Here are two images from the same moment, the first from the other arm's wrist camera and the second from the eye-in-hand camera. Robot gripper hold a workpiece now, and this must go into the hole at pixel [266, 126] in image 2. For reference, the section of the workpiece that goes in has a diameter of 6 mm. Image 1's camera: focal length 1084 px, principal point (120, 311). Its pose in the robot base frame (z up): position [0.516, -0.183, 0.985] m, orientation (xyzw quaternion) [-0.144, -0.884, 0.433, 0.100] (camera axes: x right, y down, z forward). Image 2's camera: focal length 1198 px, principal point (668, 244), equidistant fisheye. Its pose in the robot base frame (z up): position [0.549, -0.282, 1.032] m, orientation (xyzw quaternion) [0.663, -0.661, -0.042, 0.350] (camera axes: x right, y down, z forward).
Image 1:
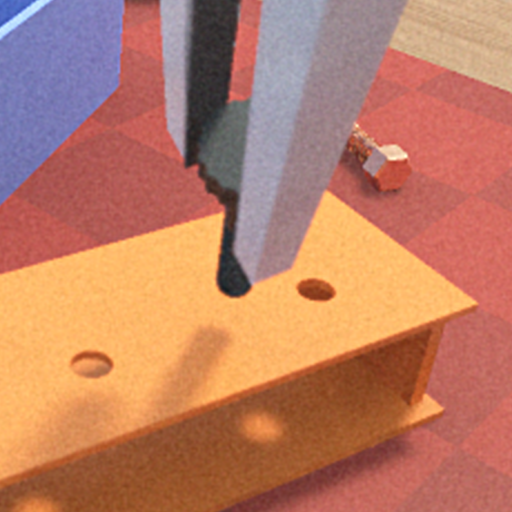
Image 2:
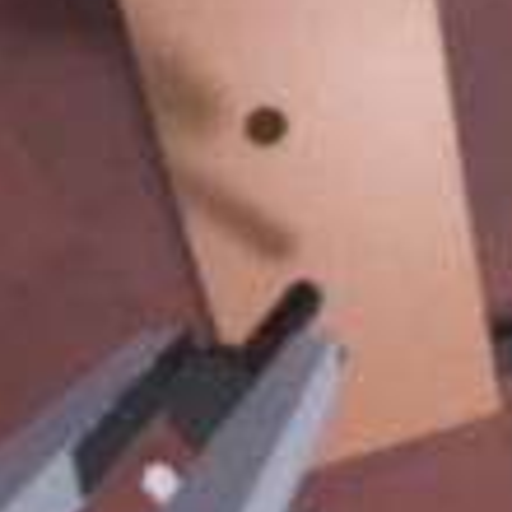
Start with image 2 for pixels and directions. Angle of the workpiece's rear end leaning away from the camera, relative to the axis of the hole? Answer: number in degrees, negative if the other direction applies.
-19
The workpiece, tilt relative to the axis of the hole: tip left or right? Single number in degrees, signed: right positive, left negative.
22
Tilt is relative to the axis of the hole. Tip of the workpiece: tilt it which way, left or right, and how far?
22° to the left
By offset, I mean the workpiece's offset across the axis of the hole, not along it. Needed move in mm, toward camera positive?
24.1 mm
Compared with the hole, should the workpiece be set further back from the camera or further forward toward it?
Further forward
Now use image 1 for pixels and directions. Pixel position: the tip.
(234, 281)
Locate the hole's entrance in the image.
(91, 364)
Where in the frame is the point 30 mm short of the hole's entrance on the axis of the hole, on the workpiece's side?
(100, 189)
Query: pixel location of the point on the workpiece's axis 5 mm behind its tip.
(236, 267)
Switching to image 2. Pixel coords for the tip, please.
(305, 297)
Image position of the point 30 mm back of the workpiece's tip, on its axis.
(238, 383)
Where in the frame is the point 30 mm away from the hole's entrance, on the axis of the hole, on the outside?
(298, 238)
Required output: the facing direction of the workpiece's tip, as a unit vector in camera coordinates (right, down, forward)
[0.00, -0.31, 0.95]
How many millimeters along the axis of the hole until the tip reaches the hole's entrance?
7.8 mm
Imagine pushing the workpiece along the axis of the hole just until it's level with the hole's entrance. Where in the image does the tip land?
(297, 268)
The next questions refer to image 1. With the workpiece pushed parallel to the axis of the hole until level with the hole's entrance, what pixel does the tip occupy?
(228, 322)
